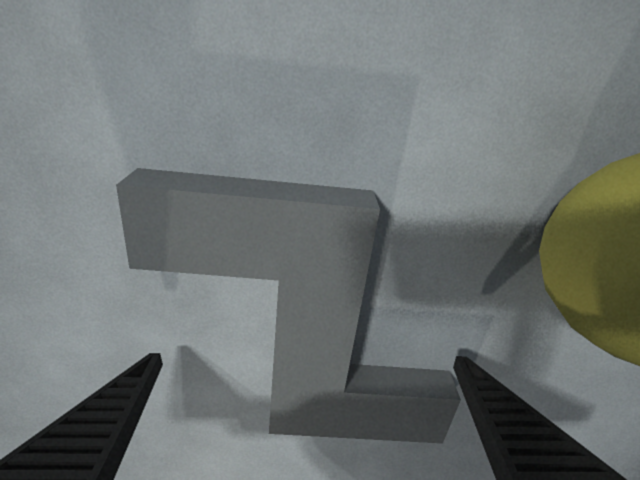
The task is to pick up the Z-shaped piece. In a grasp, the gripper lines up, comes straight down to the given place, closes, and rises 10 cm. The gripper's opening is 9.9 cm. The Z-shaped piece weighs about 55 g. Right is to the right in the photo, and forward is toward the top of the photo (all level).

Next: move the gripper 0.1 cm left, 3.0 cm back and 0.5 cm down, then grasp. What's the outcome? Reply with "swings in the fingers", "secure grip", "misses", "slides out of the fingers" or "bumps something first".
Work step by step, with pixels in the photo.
Open fingertips: (179, 405) and (434, 407)
Their height above the table: 0.6 cm
Way in: a finger hits the Z-shaped piece at (450, 418).
Answer: bumps something first
